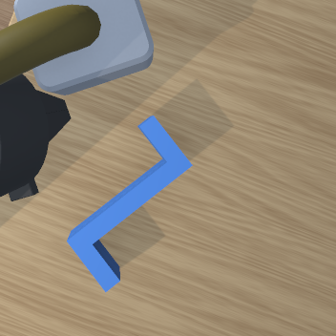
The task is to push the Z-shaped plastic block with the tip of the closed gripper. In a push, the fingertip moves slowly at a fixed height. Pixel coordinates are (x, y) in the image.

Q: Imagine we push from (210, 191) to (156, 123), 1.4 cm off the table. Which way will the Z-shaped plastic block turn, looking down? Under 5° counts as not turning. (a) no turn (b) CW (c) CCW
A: c
